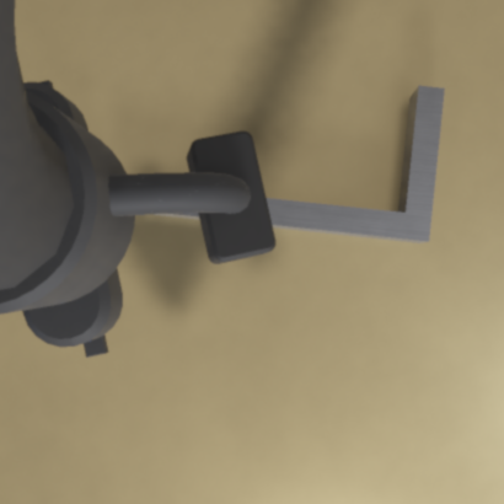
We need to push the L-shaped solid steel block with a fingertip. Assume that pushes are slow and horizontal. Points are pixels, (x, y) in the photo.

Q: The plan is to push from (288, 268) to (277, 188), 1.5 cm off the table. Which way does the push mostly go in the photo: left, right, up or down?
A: up

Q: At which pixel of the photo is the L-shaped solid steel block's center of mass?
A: (322, 196)

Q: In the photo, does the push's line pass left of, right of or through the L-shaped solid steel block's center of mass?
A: Left of it

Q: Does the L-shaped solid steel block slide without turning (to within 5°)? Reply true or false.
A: false
